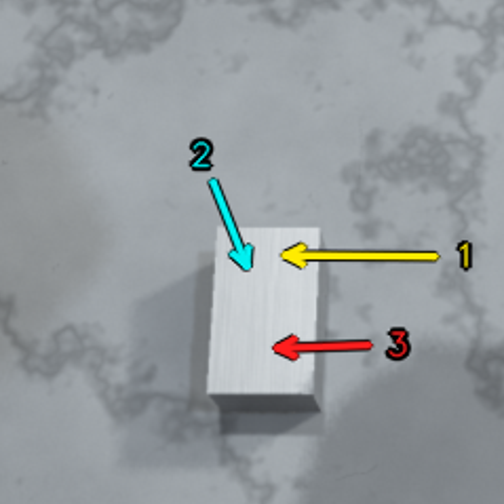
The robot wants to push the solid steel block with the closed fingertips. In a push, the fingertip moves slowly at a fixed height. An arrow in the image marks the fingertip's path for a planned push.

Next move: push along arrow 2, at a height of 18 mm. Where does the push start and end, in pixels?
From (213, 181) to (246, 266)

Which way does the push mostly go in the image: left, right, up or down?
down

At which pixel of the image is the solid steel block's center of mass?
(270, 320)

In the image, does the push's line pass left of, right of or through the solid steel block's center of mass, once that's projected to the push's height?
Through it

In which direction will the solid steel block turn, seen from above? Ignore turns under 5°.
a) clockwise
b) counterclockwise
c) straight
c
